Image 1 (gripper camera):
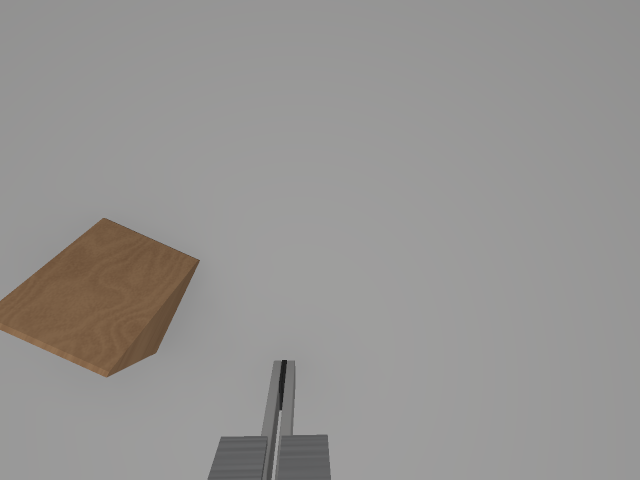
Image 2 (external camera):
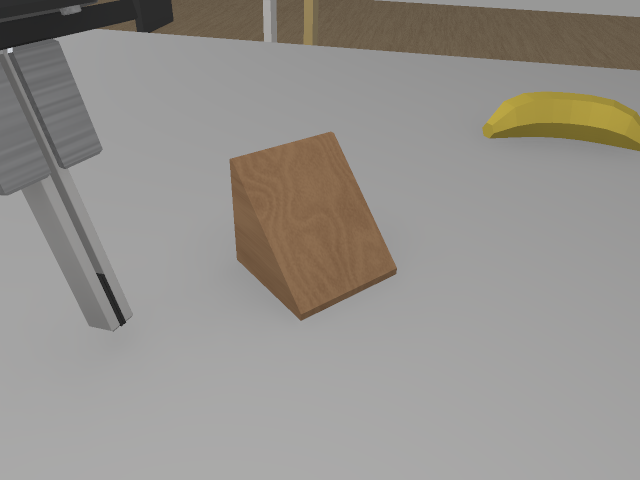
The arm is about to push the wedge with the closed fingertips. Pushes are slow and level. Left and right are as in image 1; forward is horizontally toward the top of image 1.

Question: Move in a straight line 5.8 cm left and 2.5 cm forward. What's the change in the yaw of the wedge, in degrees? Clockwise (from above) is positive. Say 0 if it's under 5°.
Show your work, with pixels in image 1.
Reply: The push goes from [284, 372] to [147, 312].
In image 1, it goes mostly left.
The center of mass is at [107, 300]. Projected to the push's height, it's at [116, 299].
The push's line passes through the center of mass.
Pushing left, through the center of mass, slides it with almost no turn.
Answer: 0
